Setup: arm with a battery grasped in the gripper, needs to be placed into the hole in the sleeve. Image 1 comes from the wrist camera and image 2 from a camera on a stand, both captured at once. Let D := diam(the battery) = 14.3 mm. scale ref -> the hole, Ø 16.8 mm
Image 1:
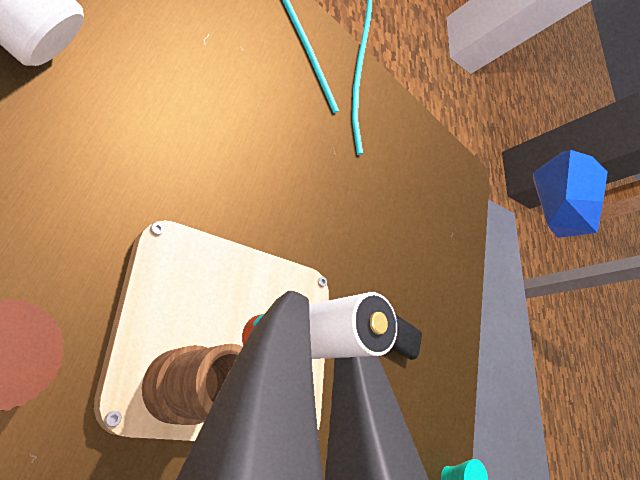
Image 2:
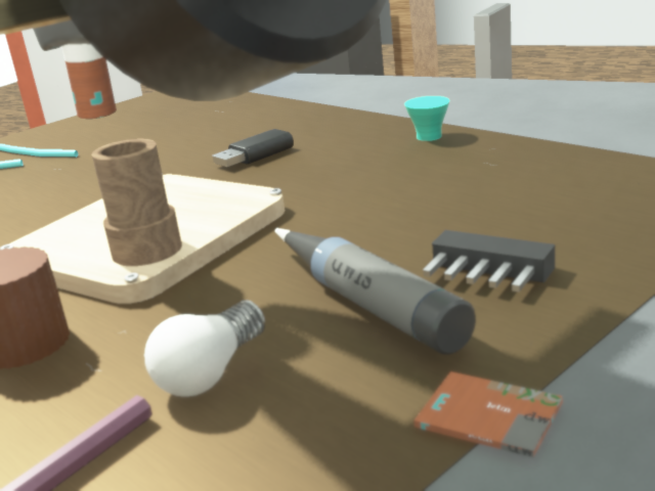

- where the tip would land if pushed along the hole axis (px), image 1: (242, 341)
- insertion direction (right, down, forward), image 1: [-0.63, 0.26, 0.73]
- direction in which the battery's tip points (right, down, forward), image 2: [0.08, 0.89, 0.45]
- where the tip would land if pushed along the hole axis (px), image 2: (104, 144)
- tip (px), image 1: (261, 337)
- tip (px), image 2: (97, 113)
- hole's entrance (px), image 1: (230, 381)
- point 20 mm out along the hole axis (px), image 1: (265, 378)
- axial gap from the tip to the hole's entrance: 11.9 mm
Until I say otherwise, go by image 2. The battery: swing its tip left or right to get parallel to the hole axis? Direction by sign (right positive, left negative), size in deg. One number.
1.2
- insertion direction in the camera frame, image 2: [0.11, 0.90, 0.42]
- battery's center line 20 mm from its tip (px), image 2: (85, 59)
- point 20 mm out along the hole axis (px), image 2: (111, 95)
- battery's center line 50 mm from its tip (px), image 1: (376, 323)
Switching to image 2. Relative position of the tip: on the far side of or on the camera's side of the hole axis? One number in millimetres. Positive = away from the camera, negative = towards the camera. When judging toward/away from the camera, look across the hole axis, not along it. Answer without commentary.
11.2
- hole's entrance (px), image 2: (123, 148)
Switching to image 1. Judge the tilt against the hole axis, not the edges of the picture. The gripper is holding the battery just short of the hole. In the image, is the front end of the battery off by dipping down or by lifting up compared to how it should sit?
up
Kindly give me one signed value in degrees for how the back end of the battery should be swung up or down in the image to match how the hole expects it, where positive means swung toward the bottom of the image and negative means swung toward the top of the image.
-2.2°
